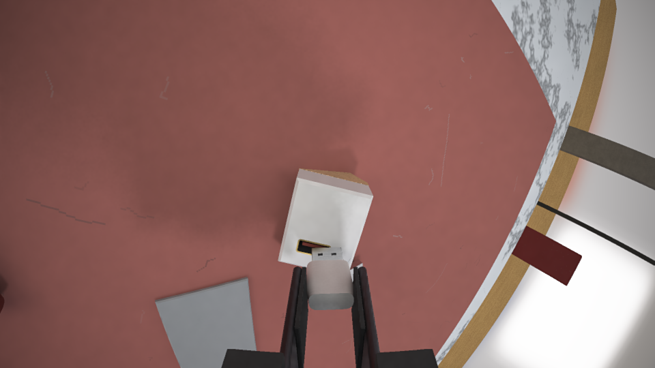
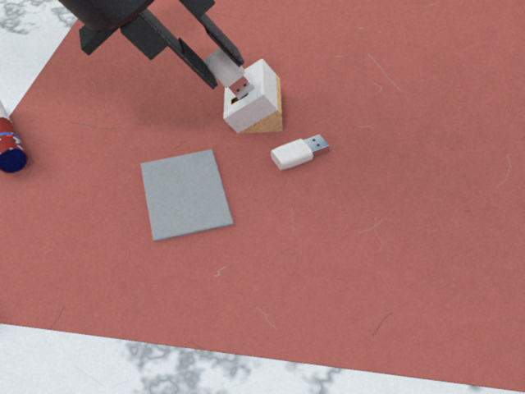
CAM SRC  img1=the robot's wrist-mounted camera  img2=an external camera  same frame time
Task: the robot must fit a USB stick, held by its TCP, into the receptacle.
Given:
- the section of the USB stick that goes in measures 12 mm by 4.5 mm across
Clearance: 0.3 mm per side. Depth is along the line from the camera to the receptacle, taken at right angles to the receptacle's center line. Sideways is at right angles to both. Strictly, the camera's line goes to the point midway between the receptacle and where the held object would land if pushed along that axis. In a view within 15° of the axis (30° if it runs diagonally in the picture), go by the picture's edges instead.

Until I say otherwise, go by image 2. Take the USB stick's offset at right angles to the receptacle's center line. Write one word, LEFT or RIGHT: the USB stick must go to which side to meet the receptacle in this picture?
LEFT
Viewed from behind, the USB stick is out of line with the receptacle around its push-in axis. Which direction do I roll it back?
Clockwise
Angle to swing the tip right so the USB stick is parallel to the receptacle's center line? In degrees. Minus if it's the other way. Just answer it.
2
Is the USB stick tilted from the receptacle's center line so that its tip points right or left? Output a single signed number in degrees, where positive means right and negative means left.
-2
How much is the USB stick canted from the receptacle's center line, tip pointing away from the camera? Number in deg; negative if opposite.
2
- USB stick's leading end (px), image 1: (326, 252)
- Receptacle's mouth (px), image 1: (313, 248)
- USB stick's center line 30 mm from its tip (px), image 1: (330, 297)
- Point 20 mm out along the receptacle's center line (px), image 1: (311, 275)
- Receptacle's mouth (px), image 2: (239, 97)
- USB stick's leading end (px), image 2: (246, 92)
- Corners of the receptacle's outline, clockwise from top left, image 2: (231, 99), (247, 89), (247, 94), (231, 104)
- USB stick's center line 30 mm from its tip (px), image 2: (216, 57)
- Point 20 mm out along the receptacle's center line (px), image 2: (218, 75)
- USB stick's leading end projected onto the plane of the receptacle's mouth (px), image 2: (246, 92)
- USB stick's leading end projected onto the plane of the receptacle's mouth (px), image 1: (326, 251)
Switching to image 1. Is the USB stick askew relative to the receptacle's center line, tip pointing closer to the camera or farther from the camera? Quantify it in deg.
Closer, 1°
